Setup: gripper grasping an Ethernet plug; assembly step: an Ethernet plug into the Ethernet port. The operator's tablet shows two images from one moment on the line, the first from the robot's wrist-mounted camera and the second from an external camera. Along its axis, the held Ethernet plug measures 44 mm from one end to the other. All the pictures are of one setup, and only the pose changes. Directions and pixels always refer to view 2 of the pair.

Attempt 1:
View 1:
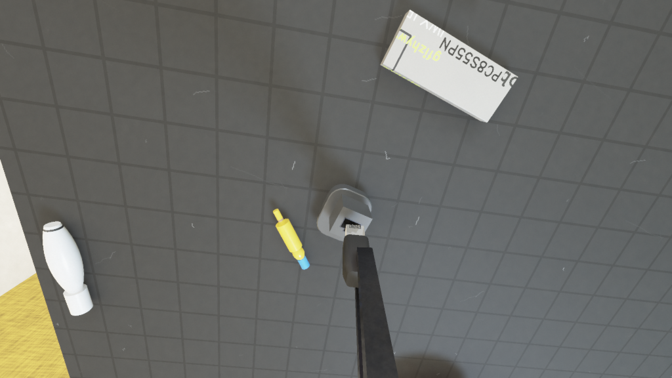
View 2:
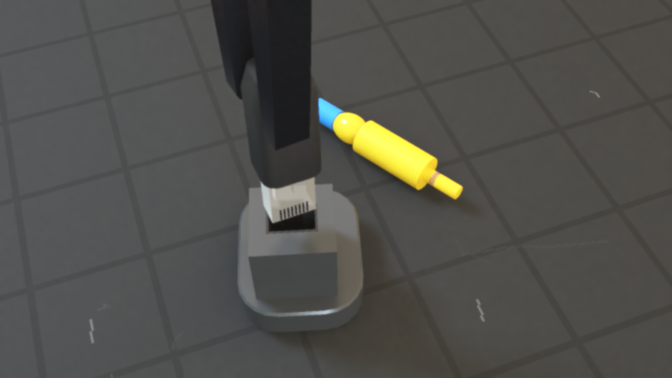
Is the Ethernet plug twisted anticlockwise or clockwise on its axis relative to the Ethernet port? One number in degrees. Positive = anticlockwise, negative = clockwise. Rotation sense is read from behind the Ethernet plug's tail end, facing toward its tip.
20
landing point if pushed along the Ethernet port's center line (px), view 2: (292, 229)

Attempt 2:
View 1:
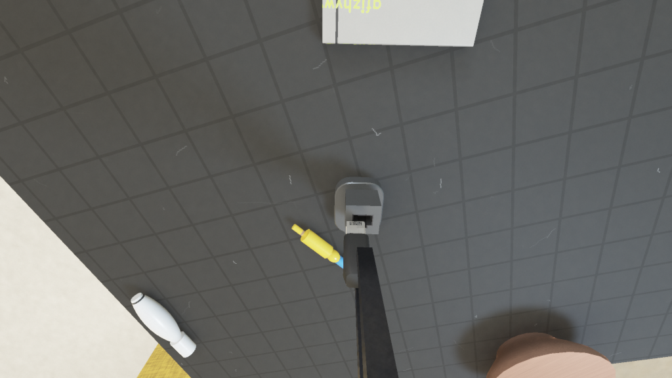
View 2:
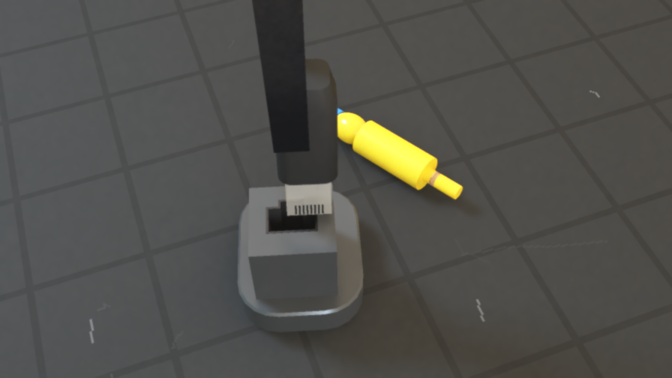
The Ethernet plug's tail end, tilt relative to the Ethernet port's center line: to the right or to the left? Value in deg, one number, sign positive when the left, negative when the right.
-1
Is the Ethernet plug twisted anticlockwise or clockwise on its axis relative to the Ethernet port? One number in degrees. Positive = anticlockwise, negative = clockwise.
0
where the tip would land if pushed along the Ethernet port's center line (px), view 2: (309, 210)
